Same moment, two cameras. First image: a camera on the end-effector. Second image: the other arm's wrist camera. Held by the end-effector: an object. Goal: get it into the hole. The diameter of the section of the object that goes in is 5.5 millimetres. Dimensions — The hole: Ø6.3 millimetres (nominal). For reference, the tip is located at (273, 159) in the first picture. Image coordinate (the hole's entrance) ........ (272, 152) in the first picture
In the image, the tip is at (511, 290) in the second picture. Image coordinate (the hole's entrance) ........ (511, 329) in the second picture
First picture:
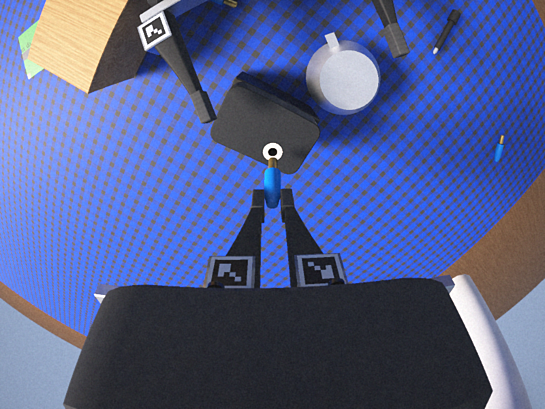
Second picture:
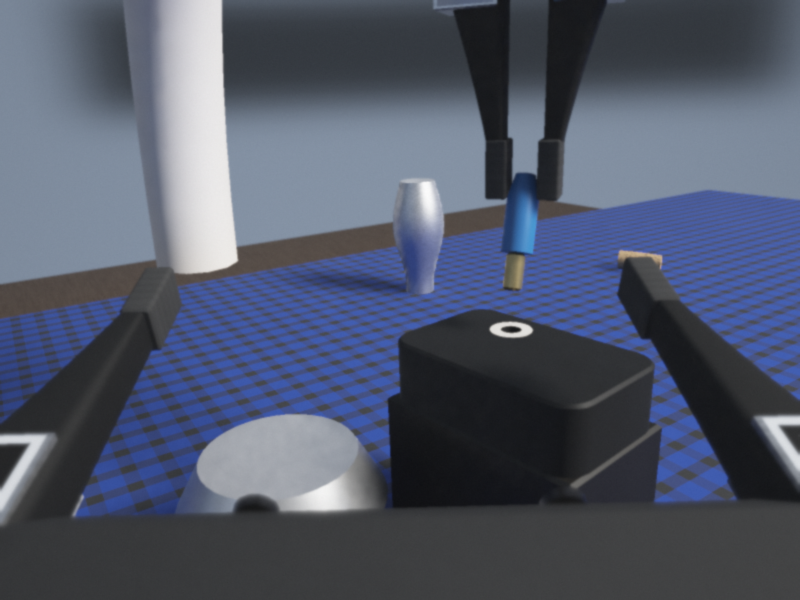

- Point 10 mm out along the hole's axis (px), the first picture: (273, 158)
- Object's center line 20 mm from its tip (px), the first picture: (272, 185)
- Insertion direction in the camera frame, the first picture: [-0.02, -0.56, 0.83]
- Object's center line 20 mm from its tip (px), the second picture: (520, 221)
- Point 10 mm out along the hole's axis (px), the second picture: (511, 297)
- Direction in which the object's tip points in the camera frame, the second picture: [-0.12, 0.99, -0.01]
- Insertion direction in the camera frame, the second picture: [0.04, 0.95, 0.31]
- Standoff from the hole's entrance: 12 mm
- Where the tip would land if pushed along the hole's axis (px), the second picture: (510, 329)
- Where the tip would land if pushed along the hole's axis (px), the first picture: (272, 151)
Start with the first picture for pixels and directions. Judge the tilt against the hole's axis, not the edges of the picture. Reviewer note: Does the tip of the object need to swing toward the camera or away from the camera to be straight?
The tip needs to swing 20.4° away from the camera.
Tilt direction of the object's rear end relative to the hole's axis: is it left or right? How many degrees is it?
2.8° left
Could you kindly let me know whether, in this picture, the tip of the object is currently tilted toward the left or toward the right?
The tip is tilted toward the right.
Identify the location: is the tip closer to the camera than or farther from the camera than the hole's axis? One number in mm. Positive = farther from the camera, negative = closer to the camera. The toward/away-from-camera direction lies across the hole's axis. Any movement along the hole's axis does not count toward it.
0
